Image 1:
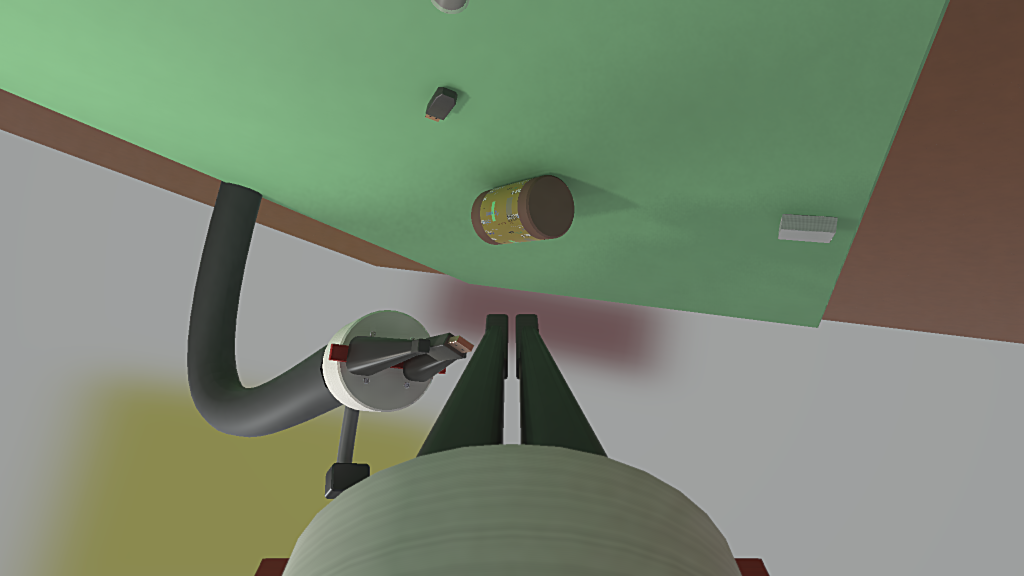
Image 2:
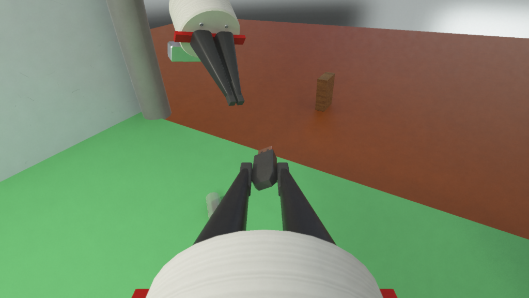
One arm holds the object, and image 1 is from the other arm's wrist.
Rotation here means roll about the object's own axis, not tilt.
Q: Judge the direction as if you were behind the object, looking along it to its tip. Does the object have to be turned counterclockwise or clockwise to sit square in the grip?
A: Clockwise
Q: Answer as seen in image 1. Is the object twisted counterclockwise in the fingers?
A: No
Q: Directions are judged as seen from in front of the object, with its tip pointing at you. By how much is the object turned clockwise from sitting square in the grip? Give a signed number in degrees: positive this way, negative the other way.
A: 23
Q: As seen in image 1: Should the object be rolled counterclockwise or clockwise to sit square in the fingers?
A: Counterclockwise
